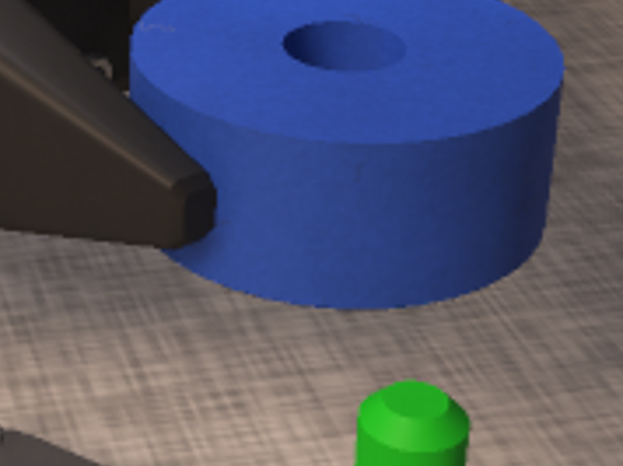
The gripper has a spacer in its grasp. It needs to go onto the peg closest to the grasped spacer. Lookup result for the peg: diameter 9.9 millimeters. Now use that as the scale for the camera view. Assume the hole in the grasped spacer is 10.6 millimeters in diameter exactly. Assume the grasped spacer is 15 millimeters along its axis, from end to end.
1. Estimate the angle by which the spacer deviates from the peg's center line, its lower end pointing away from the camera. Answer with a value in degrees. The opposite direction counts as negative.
-0.5
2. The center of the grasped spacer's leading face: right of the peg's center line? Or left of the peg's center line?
left
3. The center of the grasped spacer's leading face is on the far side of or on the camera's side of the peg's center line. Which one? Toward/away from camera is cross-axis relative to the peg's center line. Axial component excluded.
far side
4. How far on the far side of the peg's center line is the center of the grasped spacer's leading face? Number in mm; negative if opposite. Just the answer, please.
6.7
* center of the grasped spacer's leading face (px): (334, 201)
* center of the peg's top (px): (415, 399)
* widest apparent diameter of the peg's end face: 67 px
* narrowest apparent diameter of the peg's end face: 38 px
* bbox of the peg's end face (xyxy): [382, 380, 449, 419]
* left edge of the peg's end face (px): (382, 396)
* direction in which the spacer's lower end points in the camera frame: [0.00, 0.90, 0.43]
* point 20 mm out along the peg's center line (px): (433, 202)
